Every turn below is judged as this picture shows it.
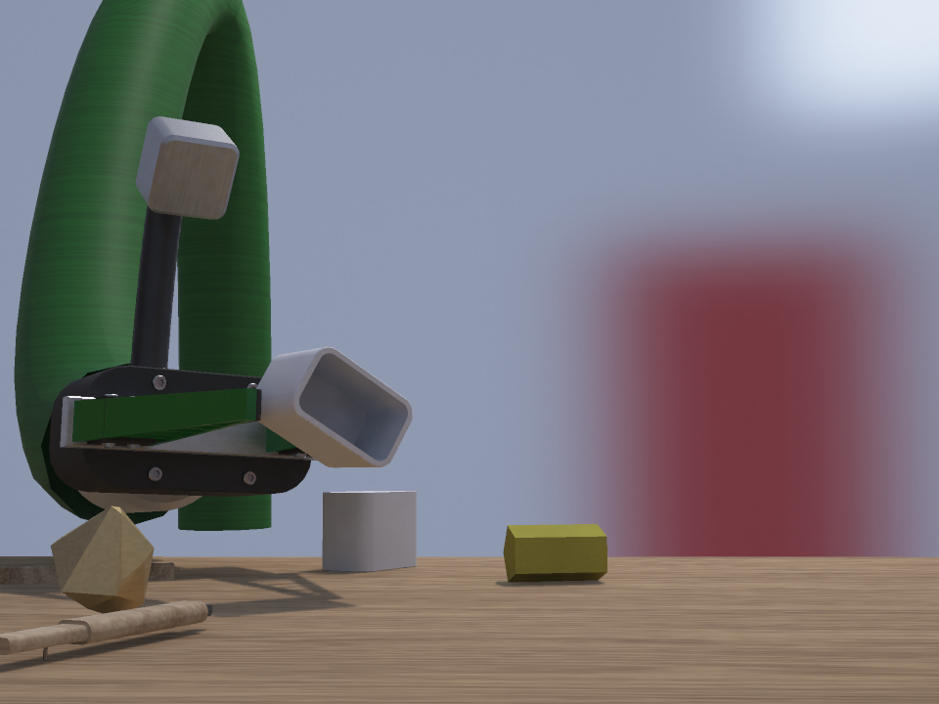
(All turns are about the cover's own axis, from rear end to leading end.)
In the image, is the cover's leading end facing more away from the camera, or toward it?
toward

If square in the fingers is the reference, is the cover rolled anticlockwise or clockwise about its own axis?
clockwise

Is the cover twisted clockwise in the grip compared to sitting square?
yes
